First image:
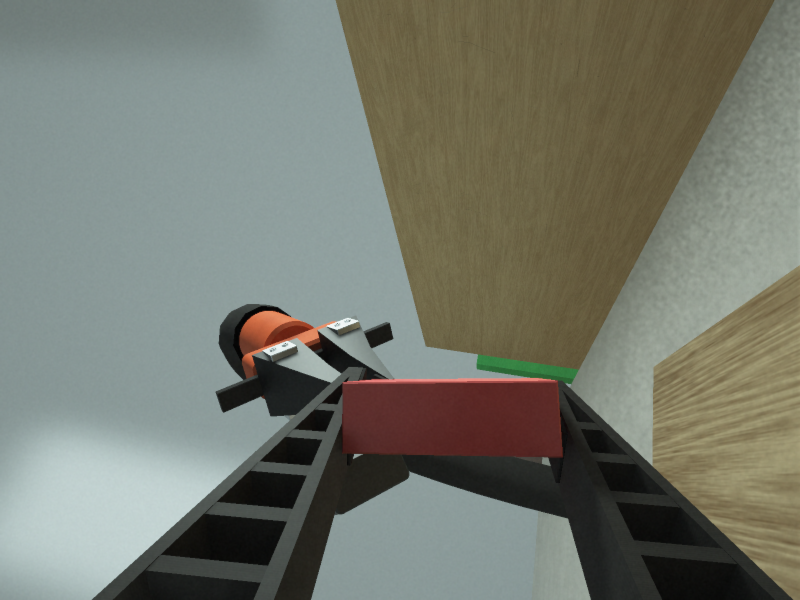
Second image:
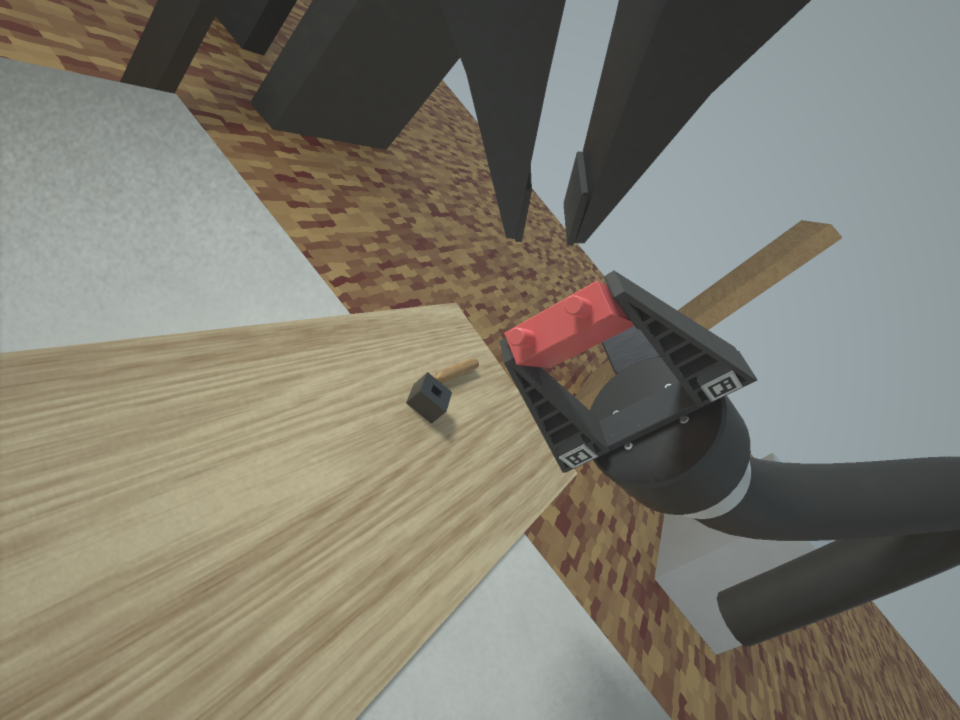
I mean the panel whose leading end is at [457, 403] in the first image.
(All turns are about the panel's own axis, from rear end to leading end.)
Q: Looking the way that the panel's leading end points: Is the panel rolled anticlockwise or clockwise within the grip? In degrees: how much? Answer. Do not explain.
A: Anticlockwise, 4°
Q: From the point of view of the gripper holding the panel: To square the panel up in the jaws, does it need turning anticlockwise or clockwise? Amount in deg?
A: Clockwise, 4°
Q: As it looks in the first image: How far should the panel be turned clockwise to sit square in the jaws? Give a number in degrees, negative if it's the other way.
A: 4
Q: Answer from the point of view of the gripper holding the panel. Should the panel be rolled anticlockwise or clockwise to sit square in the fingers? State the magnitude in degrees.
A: Clockwise, 4°
